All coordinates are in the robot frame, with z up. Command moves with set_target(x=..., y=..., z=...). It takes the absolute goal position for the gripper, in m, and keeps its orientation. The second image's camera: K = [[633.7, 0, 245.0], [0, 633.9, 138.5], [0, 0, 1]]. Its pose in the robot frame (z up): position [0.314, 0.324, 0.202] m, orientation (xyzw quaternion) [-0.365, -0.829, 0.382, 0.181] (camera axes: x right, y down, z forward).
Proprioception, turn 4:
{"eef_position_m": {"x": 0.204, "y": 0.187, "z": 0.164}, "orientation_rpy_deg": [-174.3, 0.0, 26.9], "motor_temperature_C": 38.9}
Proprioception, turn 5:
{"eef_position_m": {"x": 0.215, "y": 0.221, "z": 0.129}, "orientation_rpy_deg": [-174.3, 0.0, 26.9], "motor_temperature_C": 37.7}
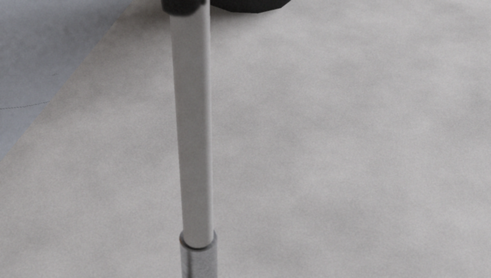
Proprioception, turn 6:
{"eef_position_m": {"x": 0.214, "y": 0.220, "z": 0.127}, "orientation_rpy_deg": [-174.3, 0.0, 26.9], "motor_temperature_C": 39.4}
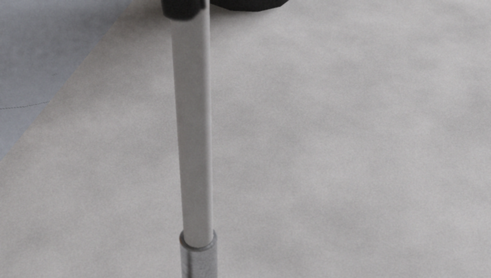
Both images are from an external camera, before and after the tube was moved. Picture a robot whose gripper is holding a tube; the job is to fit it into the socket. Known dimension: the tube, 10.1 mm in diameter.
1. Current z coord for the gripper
0.127 m
